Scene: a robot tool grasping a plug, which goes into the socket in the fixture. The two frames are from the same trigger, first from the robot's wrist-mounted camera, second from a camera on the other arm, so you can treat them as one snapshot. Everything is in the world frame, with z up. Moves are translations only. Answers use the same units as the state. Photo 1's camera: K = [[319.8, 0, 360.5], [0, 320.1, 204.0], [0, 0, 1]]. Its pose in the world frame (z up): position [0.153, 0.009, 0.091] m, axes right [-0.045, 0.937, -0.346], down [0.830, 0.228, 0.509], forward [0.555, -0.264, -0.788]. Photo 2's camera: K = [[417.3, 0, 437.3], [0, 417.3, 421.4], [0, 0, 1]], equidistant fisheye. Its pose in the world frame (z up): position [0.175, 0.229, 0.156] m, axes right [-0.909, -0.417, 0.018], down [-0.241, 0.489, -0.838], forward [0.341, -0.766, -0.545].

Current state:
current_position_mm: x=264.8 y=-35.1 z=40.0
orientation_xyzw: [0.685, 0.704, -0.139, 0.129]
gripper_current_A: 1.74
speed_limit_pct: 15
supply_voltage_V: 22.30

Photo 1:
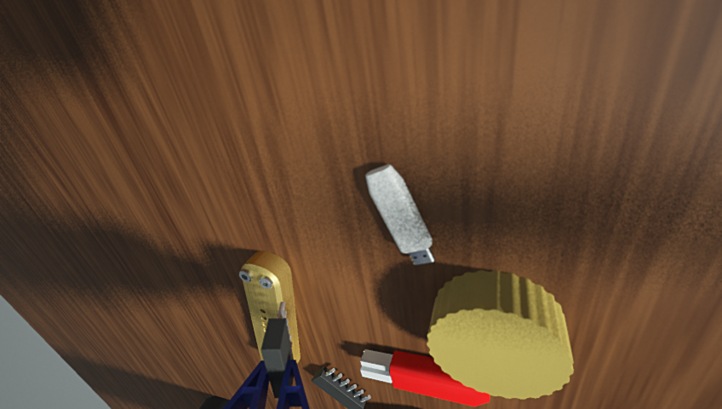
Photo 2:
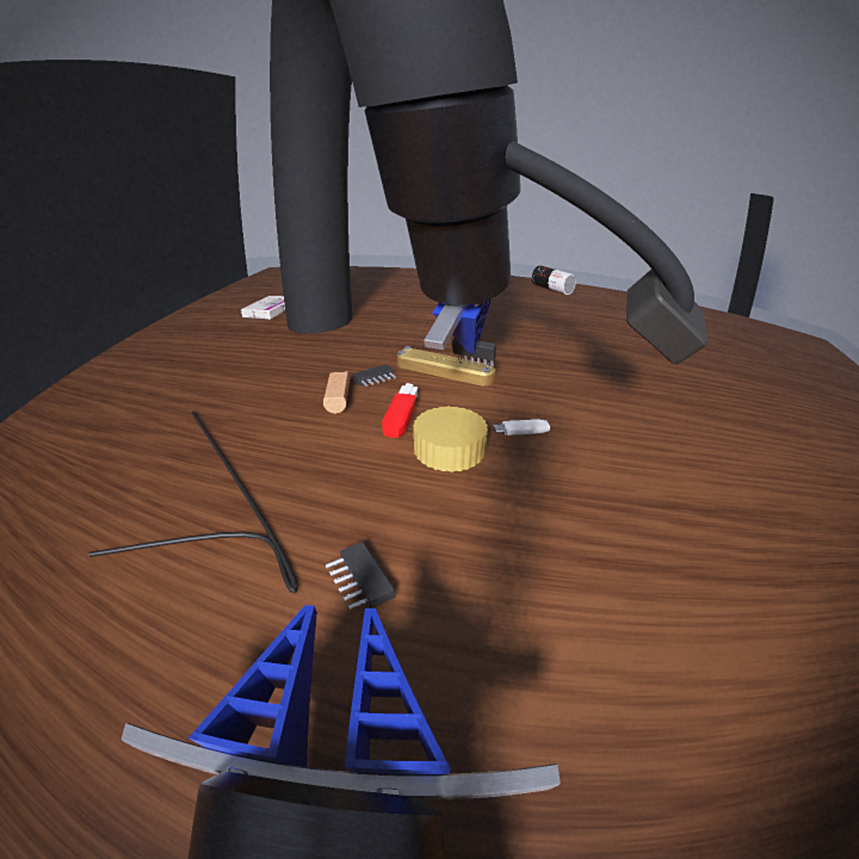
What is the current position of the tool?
x=264.8 y=-35.1 z=40.0
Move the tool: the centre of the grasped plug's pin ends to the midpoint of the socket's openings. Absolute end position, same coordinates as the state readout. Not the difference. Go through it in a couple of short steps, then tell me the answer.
Now at x=264.8 y=-35.1 z=40.0
Move by x=33.6 y=-23.7 z=-14.0
x: 264.8 + 33.6 = 298.4
y: -35.1 - 23.7 = -58.8
z: 40.0 - 14.0 = 26.0
Answer: x=298.4 y=-58.8 z=26.0
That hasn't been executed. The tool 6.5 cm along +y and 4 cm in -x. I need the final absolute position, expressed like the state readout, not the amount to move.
x=224.8 y=29.9 z=40.0
